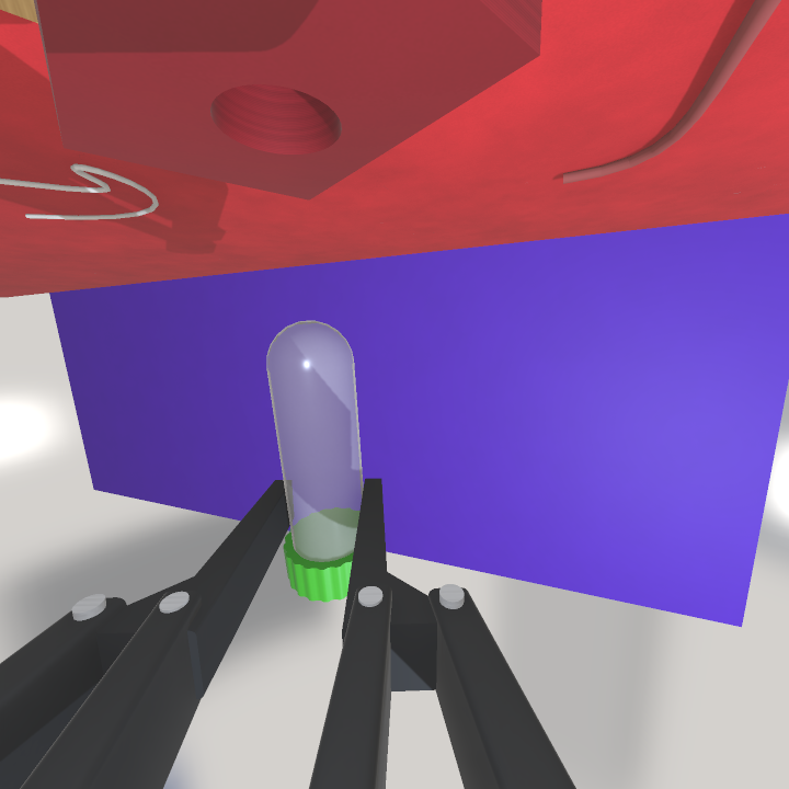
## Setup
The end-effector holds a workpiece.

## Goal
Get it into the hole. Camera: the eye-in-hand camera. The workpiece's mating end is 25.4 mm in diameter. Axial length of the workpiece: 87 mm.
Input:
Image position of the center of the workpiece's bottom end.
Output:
[306, 321]

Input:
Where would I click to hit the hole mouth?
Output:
[279, 125]

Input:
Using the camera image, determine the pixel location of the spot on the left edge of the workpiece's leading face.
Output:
[297, 322]

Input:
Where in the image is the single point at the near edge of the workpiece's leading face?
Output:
[307, 322]

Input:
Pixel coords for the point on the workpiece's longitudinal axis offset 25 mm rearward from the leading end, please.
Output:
[315, 403]

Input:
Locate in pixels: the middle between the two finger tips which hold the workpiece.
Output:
[329, 498]

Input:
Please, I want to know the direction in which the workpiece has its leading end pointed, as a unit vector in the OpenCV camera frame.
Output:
[-0.03, -0.96, -0.29]

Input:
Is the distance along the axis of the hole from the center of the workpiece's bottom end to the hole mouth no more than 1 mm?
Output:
No

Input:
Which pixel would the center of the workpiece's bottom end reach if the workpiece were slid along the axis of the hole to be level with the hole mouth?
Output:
[293, 161]

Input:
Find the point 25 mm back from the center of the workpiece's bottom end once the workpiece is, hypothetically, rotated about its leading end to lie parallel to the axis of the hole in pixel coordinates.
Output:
[314, 405]

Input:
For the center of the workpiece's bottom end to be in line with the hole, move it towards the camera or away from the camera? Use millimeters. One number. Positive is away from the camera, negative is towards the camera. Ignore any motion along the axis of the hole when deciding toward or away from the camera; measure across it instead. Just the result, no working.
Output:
-17.1

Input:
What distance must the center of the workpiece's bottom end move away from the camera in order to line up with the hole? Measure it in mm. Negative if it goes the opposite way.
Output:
-17.1

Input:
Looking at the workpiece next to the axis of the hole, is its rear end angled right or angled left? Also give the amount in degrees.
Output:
1° right

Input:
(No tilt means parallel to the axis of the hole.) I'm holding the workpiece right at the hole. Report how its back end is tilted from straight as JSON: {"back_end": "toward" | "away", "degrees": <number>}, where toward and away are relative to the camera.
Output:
{"back_end": "away", "degrees": 5}

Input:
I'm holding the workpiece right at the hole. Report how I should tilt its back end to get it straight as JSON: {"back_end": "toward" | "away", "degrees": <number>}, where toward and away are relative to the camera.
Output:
{"back_end": "toward", "degrees": 5}

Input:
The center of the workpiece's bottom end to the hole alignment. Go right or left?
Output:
Left

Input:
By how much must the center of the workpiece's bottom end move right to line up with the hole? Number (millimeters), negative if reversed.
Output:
-2.4
